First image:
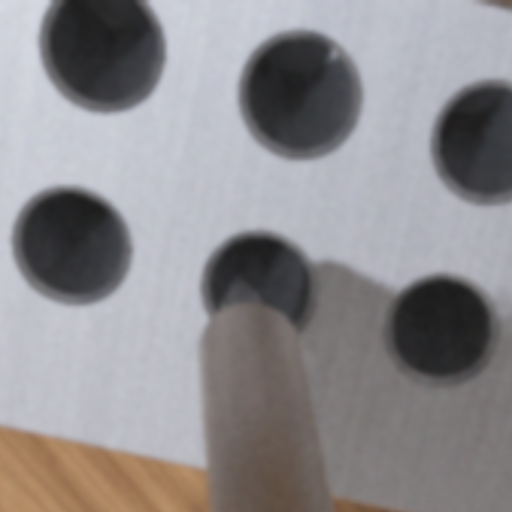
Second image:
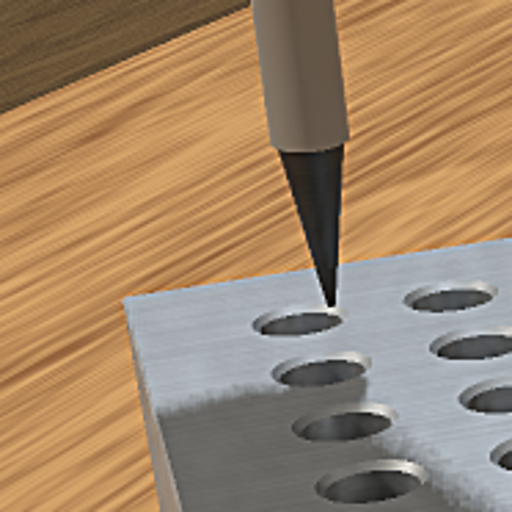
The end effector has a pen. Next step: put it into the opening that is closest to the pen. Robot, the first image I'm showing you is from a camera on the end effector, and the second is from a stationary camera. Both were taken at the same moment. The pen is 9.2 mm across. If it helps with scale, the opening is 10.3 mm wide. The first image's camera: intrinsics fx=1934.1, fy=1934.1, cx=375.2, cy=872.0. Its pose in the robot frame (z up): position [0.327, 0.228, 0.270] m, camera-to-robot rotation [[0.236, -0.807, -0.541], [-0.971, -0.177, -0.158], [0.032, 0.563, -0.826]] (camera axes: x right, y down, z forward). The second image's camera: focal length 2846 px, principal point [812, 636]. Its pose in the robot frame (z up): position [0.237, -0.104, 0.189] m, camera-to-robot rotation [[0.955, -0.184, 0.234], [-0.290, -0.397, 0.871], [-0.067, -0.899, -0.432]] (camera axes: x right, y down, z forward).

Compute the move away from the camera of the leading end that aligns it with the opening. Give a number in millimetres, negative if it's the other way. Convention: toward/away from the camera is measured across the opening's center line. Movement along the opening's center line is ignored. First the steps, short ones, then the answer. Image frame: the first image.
The first image: leading end at [238, 280], opening at [259, 289]
The second image: leading end at [331, 305], opening at [321, 368]
Let g be the gap along the axis, d the offset away from the first image's camera, and s the offset to the right in the first image
s ≈ -2.1 mm
In the first image it looks -0.7 mm out along the axis: 0.3 g + 0.95 d + 0.02 s = -0.7
In the second image it looks 7.1 mm out along the axis: 0.94 g - 0.07 d - 0.32 s = 7.1
Solving: g = 6.6 mm, d = -2.8 mm
=> 2.8
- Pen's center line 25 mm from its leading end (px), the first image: [251, 371]
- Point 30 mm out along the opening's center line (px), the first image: [253, 396]
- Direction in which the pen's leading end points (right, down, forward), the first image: [-0.10, -0.57, 0.82]
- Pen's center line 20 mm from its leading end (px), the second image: [310, 143]
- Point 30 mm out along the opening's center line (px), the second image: [284, 119]
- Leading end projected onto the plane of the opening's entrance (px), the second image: [339, 358]
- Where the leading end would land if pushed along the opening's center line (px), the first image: [240, 260]
